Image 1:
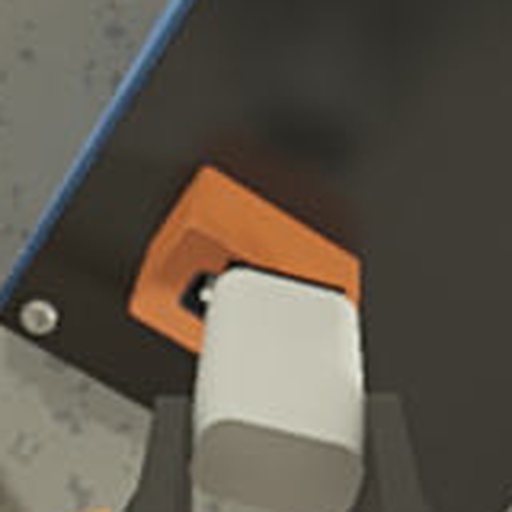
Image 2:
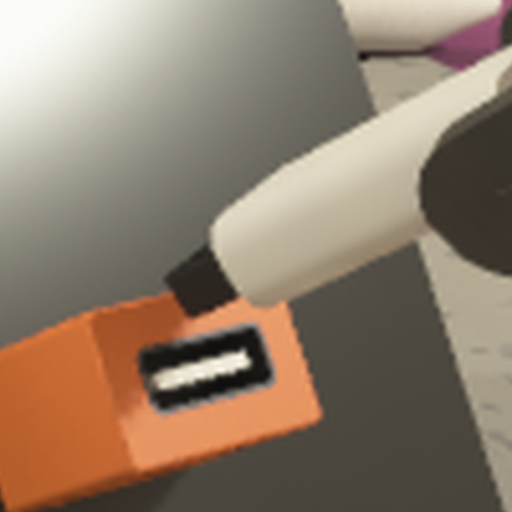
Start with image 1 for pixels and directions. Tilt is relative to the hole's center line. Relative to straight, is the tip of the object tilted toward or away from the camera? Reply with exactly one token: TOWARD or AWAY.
AWAY
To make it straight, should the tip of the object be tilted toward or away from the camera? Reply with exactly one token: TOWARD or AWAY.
TOWARD
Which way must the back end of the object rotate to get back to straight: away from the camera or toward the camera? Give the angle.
Away from the camera, 2°
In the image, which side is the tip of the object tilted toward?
Left
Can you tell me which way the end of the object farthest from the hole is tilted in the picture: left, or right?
Right
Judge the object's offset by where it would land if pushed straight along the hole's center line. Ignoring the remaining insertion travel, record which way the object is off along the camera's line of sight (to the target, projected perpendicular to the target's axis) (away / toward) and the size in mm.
Toward, 8.0 mm
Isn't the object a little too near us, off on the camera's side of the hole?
Yes
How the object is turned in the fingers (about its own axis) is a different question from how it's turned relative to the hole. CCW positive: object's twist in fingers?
-15°
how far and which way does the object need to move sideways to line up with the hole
4.6 mm left
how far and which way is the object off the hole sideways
4.6 mm right
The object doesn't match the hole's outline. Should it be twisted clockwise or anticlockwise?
clockwise
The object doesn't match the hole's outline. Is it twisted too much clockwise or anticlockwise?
anticlockwise
